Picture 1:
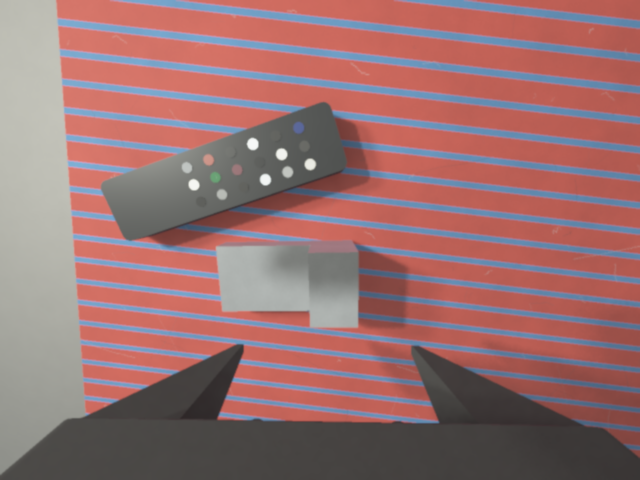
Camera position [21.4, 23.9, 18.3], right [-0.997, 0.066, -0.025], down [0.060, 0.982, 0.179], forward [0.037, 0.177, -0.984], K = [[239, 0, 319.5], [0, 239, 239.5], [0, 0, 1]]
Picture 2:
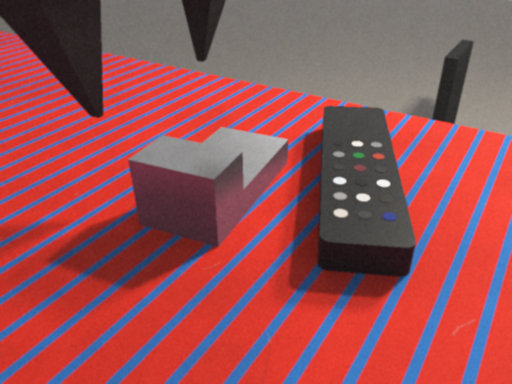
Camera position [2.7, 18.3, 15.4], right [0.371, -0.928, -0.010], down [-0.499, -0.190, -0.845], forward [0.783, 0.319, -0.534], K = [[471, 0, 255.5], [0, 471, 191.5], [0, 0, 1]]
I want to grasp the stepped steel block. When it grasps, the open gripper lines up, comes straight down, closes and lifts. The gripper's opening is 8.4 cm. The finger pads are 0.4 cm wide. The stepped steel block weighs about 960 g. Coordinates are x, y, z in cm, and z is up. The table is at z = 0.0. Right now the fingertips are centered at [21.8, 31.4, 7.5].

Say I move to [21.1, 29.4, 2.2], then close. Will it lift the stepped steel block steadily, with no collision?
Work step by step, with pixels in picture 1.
Open fingertips: [275, 275] and [394, 275]
Their height above the table: 2.2 cm
Way in: clear.
The fingers overlap it by 1.9 cm from their tips.
Width at the pads: 3.0 cm
Once gripped, the pads press on it head-on.
Weight: about 960 g
Center of mass: [300, 277], 2.4 cm horizontally from the middle of where it's gripped
The pads can hold that.
Answer: Yes
